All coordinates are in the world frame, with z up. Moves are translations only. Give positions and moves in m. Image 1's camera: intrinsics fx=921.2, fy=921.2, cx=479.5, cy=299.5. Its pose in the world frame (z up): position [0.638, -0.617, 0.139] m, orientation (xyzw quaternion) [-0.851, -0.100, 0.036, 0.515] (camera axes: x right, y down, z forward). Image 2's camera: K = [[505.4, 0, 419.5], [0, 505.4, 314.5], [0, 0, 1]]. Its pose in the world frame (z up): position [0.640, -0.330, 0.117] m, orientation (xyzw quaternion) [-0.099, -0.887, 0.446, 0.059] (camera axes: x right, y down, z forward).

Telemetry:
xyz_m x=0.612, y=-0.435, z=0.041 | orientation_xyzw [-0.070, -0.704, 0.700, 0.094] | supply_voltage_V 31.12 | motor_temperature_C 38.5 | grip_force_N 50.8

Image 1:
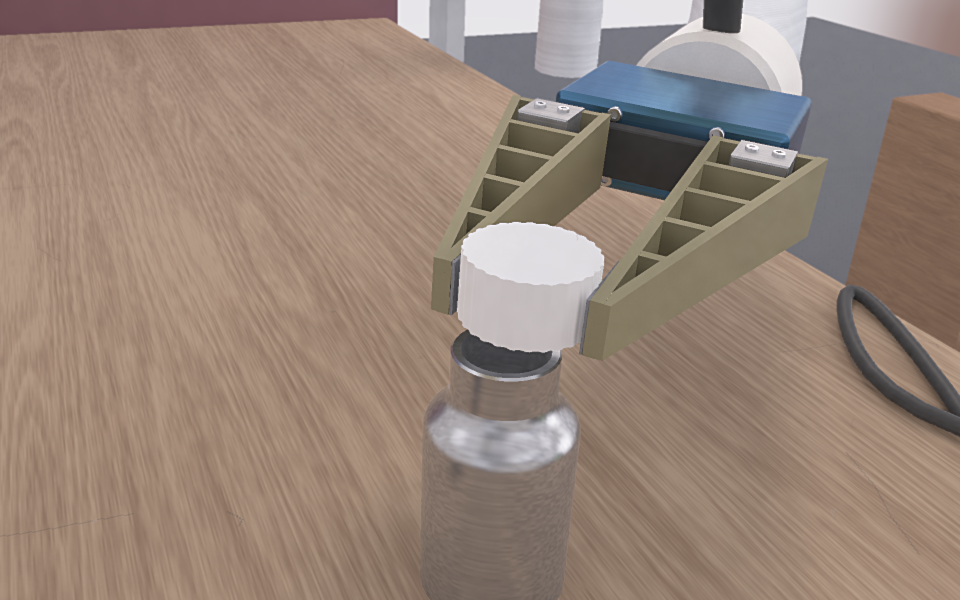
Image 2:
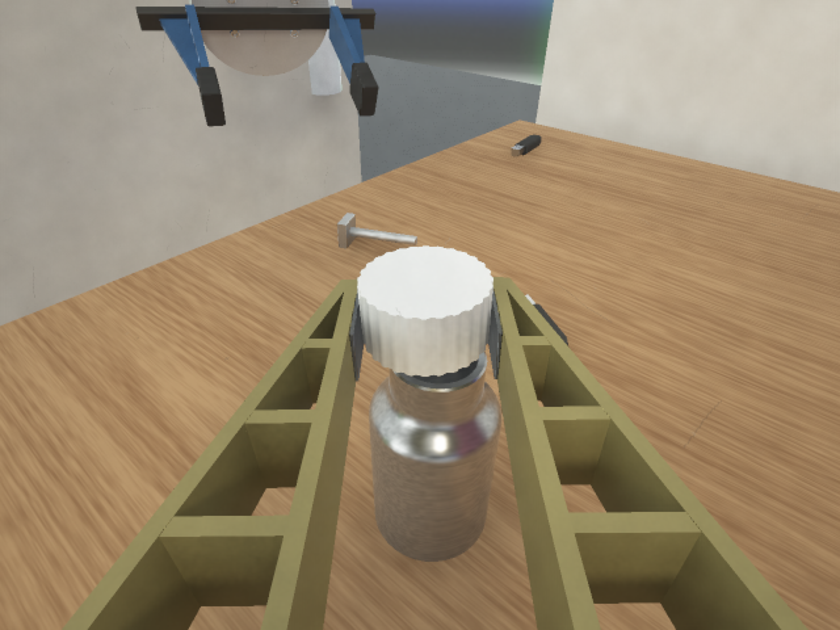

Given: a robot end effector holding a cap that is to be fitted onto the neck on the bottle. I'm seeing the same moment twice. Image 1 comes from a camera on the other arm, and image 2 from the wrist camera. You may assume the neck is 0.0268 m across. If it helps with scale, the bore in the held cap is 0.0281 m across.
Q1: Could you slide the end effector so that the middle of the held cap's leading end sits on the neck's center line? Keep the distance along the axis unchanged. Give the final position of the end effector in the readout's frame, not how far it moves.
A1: x=0.608, y=-0.436, z=0.041

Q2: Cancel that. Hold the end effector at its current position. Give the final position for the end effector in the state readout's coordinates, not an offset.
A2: x=0.612, y=-0.435, z=0.041
